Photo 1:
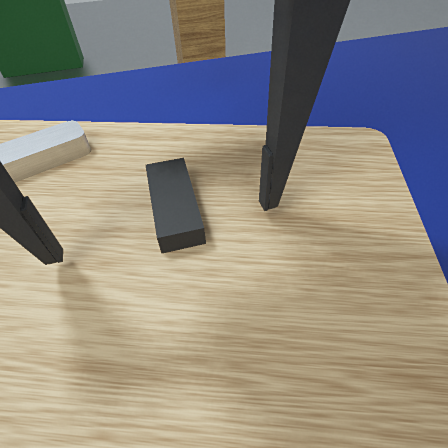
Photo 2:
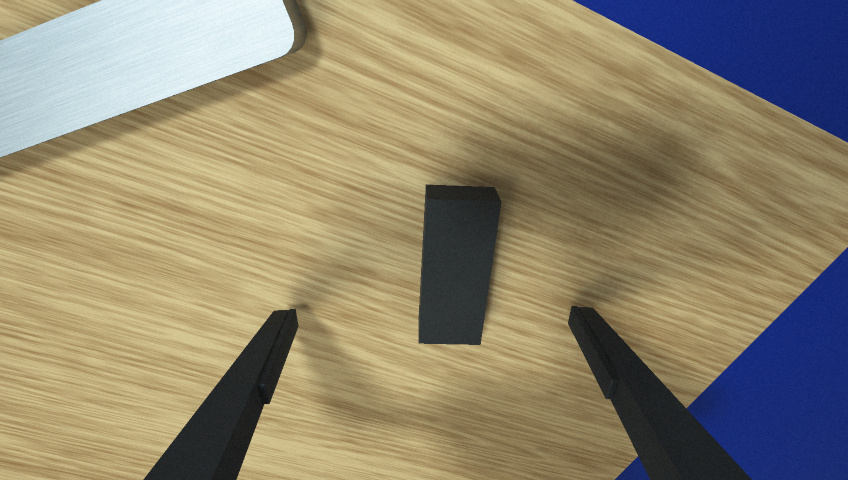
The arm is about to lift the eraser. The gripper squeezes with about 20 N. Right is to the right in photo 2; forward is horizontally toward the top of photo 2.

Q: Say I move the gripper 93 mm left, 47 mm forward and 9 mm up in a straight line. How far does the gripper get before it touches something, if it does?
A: About 37 mm
